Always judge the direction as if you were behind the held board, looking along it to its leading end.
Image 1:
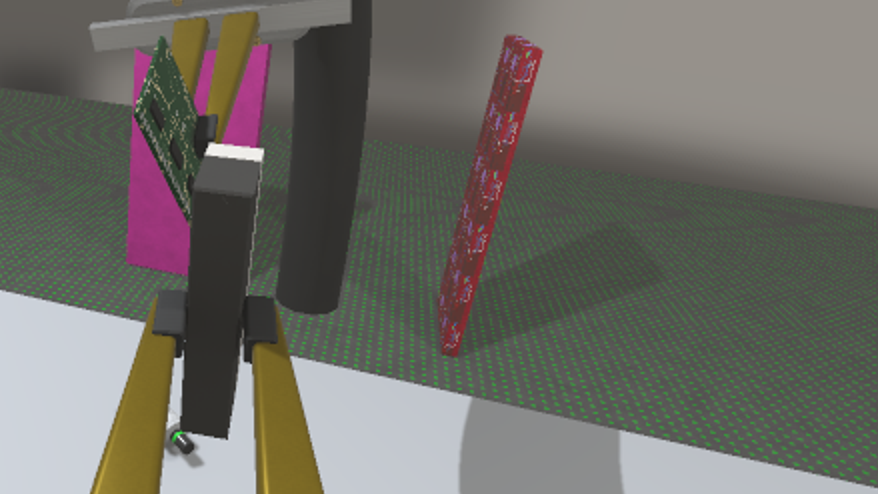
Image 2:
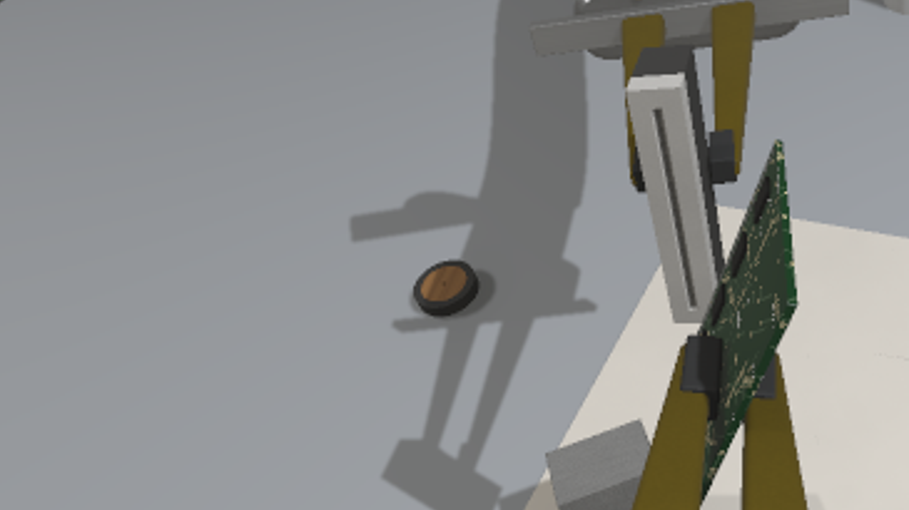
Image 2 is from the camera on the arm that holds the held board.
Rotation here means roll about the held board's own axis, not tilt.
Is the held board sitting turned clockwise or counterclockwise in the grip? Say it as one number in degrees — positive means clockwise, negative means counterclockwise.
+14

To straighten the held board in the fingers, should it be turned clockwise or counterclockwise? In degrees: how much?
counterclockwise, 14 deg
